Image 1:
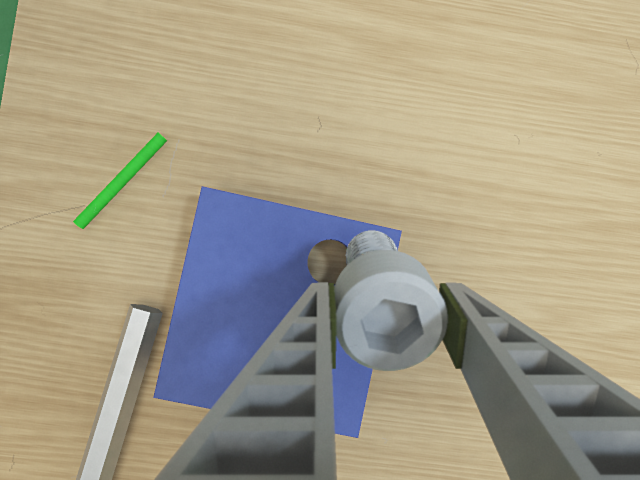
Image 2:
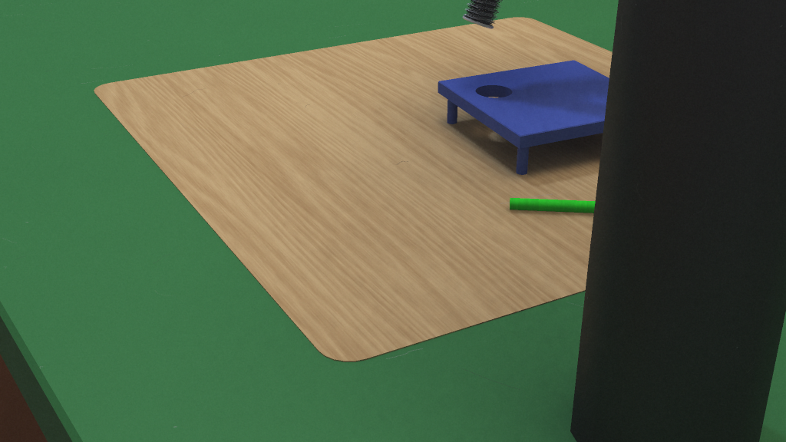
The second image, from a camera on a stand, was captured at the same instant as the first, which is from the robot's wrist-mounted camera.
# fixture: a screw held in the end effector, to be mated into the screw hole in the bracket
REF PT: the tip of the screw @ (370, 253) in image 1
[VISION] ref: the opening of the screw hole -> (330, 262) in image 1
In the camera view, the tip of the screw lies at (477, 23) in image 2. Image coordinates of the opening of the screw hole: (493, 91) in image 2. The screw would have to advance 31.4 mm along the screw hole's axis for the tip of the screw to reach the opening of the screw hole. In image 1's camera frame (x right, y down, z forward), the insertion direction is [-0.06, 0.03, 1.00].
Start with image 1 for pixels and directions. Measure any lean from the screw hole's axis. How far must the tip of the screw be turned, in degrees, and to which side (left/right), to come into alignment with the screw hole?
3.1 degrees, left

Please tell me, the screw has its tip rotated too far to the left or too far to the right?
Too far to the right.

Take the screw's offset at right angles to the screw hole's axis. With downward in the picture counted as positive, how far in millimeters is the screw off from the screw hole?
-3.4 mm

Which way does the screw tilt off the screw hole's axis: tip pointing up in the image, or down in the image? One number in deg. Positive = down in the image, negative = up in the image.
-20.9

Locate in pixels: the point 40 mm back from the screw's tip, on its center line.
(389, 317)

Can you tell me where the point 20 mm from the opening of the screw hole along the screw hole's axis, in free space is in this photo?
(335, 263)

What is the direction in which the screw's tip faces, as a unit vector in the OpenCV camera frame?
[0.00, -0.33, 0.94]

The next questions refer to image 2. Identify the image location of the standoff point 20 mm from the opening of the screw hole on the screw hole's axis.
(495, 50)

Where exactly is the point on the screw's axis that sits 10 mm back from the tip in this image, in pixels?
(484, 2)

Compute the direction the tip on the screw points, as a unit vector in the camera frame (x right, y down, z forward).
[-0.32, 0.91, 0.27]

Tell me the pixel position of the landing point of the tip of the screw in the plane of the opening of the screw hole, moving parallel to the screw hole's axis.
(474, 87)

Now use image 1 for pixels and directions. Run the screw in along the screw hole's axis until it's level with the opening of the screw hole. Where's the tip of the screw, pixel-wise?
(356, 253)
